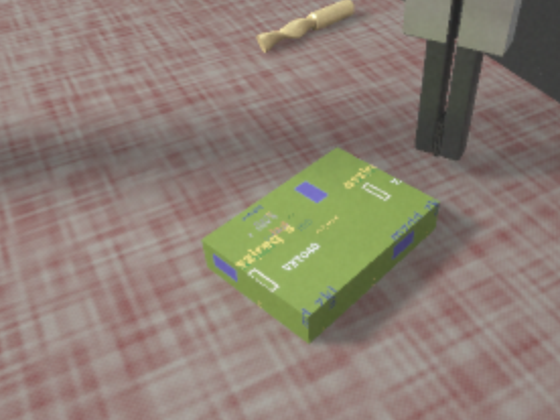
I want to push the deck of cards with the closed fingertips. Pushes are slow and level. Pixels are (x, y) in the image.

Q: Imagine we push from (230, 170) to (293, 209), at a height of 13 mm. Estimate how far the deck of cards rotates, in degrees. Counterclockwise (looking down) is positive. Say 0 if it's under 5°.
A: 0
